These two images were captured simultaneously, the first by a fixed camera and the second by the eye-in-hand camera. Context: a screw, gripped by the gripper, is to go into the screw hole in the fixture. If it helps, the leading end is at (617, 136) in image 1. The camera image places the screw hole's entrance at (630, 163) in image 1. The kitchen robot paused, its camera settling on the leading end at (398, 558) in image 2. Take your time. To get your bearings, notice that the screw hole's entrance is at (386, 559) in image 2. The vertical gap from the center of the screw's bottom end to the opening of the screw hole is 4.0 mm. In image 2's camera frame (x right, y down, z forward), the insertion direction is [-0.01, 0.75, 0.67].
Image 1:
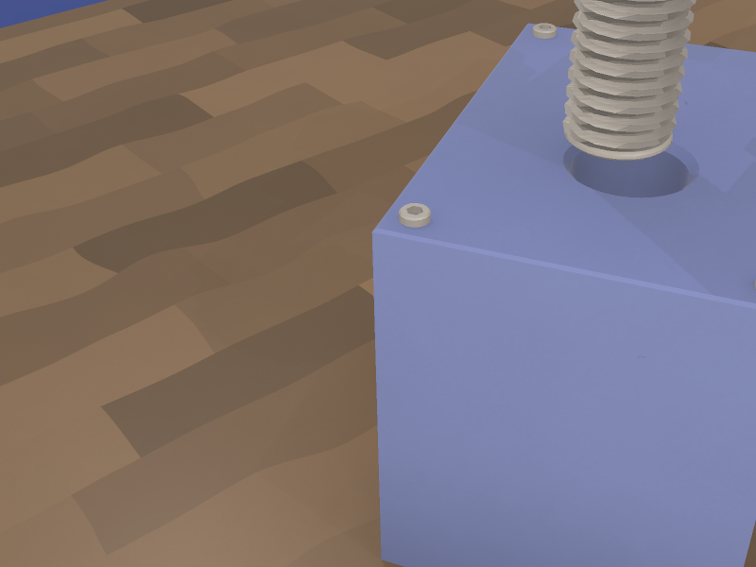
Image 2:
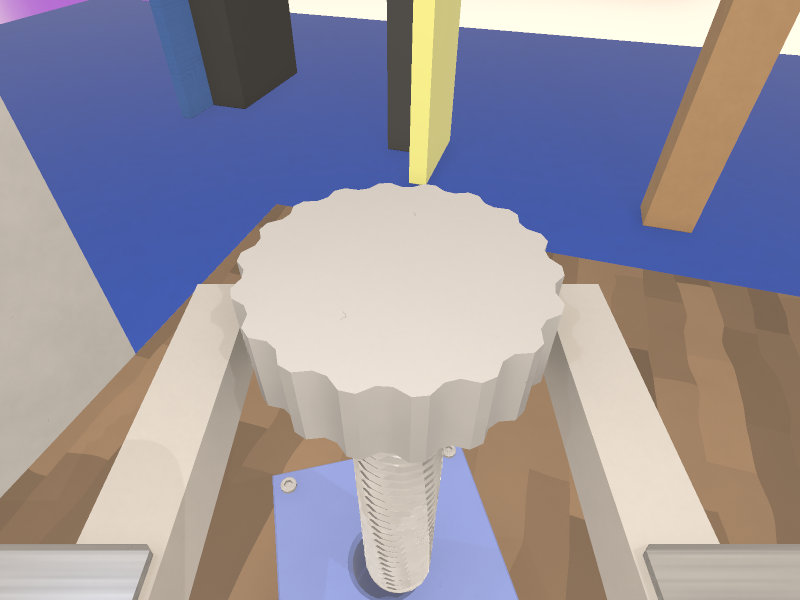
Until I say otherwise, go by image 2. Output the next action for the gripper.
Shift the screw 3.5 mm left and 1.1 mm away from the camera. Then guide it straight in.
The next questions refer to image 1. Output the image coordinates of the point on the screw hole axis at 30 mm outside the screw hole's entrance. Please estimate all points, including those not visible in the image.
(651, 2)
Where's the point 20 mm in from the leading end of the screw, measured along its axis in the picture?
(630, 30)
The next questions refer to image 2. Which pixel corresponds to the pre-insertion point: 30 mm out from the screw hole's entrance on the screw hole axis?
(385, 516)
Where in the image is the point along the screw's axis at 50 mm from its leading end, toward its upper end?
(398, 475)
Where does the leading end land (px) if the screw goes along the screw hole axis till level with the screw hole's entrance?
(398, 563)
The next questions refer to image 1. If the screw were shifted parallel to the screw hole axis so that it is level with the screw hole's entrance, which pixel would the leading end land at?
(615, 155)
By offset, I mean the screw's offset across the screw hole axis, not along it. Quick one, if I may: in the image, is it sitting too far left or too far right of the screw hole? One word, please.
left
